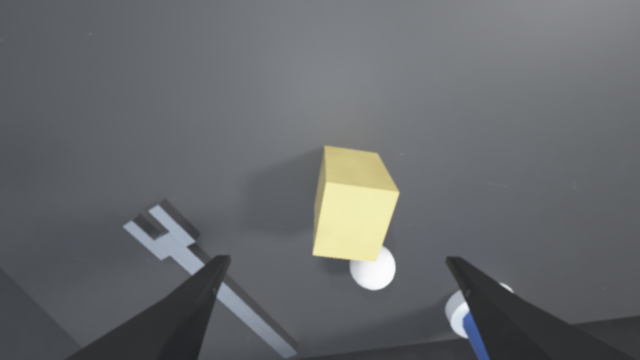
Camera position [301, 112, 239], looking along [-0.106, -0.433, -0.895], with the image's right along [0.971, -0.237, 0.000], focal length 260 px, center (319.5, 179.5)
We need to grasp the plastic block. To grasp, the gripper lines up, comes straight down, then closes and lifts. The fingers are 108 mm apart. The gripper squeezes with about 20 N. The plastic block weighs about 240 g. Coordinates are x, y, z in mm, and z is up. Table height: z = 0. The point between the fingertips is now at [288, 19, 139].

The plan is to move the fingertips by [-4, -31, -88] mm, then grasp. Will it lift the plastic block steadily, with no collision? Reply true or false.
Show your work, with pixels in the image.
Open fingertips: [272, 212] and [397, 213]
Their height above the table: 51 mm
Way in: clear.
The fingers overlap it by 26 mm from their tips.
Width at the pads: 52 mm
Once gripped, the pads press on it about 10° from head-on.
Weight: about 240 g
Center of mass: [348, 199], 6 mm horizontally from the middle of where it's gripped
The pads can hold that.
Answer: true
